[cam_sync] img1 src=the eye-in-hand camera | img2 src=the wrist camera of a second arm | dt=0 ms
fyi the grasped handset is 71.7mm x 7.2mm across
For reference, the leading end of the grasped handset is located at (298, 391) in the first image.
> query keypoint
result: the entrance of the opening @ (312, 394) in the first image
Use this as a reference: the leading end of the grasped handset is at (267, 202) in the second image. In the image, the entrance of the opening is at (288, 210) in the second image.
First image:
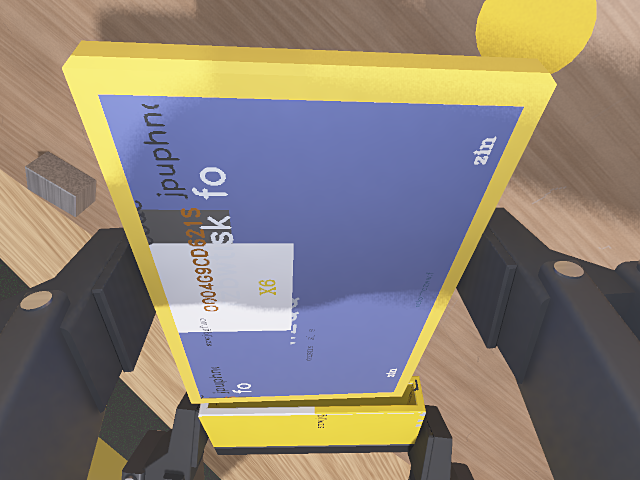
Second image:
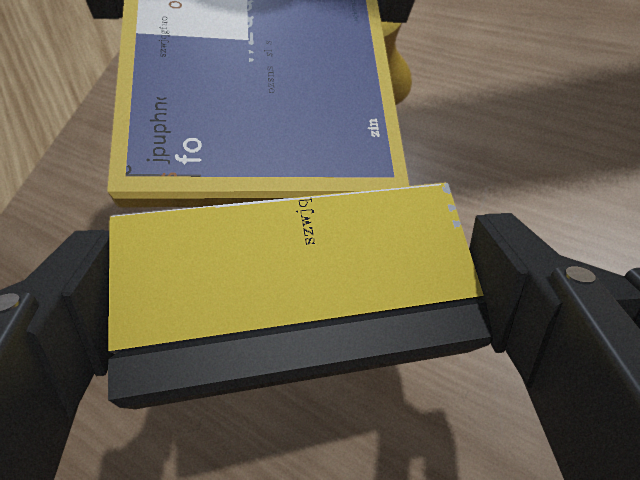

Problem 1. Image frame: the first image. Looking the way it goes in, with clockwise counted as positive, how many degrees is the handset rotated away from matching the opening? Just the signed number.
-3.0

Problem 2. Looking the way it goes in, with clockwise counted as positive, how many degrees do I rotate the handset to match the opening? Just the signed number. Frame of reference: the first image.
+3.0

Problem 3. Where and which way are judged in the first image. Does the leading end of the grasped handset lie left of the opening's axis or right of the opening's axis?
left

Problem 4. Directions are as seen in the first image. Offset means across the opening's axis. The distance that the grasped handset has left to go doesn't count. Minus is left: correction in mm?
5 mm

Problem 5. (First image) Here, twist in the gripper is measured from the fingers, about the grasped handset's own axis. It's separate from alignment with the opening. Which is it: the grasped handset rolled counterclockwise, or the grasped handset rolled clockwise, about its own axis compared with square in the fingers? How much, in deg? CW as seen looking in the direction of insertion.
clockwise, 0.1°

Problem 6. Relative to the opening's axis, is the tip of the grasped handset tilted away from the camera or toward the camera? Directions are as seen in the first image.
away

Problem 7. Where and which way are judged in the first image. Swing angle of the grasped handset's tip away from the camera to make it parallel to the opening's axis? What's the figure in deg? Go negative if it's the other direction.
-2.9

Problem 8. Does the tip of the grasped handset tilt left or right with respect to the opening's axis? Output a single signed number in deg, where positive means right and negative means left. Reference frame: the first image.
-4.2

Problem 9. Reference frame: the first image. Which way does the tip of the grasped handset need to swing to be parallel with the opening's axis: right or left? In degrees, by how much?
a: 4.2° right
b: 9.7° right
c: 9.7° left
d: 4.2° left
a
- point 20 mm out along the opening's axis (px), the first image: (310, 366)
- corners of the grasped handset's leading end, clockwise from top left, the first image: (197, 387), (394, 381), (397, 394), (196, 401)
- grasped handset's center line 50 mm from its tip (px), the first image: (303, 312)
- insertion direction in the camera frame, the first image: [0.01, 0.71, 0.71]
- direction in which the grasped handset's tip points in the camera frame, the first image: [-0.07, 0.67, 0.74]
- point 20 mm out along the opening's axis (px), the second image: (277, 142)
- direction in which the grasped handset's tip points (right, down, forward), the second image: [0.09, 0.94, -0.34]
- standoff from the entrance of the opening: 3 mm
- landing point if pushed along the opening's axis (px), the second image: (269, 212)
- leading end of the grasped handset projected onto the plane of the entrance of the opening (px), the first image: (298, 394)
